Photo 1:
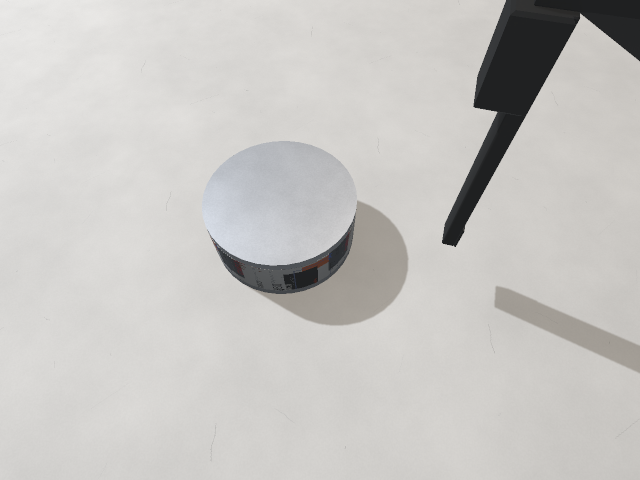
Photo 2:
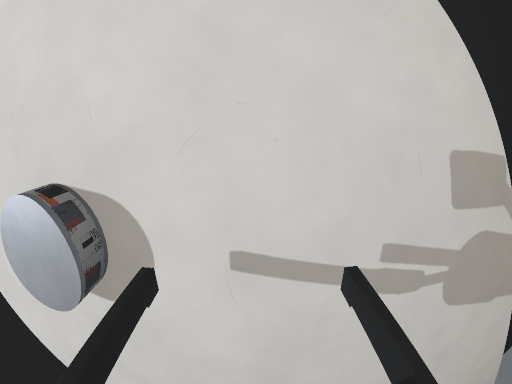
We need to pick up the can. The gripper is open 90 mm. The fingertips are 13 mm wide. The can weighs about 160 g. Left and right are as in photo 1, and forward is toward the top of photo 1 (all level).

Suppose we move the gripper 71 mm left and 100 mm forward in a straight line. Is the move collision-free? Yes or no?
Yes
